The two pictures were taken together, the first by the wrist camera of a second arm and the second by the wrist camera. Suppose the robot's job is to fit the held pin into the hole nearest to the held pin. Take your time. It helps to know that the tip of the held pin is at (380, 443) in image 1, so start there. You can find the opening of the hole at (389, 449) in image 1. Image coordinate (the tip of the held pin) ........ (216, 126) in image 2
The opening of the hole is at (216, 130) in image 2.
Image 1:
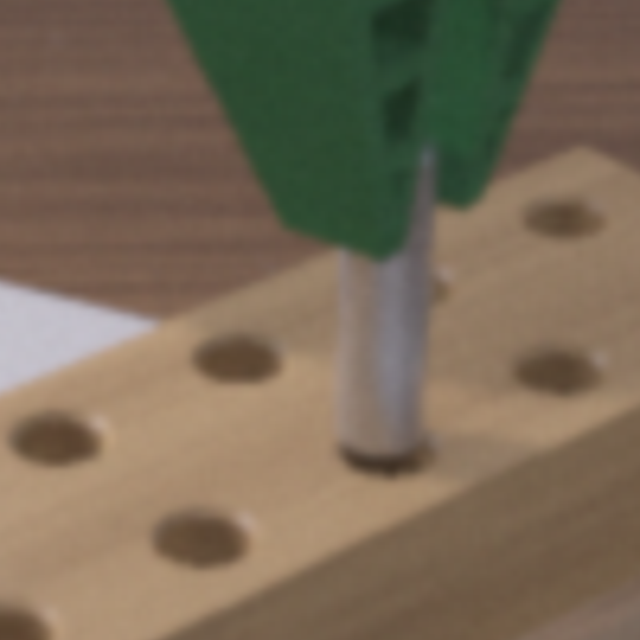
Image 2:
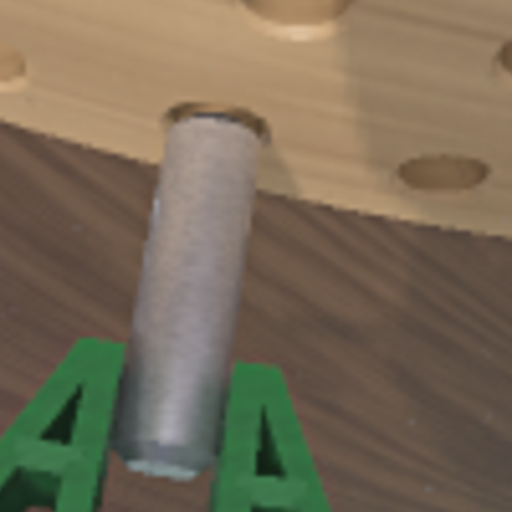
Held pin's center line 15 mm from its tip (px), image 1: (384, 319)
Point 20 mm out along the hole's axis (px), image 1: (390, 280)
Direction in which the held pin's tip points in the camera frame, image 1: [-0.01, 0.78, 0.62]
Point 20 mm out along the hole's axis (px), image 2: (187, 308)
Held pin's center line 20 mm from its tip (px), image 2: (187, 308)
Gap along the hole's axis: 0 mm
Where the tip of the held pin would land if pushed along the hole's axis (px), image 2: (216, 124)
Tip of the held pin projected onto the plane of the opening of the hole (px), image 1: (380, 445)
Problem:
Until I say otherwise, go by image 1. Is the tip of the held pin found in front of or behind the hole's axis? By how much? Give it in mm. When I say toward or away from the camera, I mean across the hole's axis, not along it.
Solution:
1 mm behind
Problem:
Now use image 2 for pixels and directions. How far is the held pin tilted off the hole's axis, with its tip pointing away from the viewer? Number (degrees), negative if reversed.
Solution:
-2
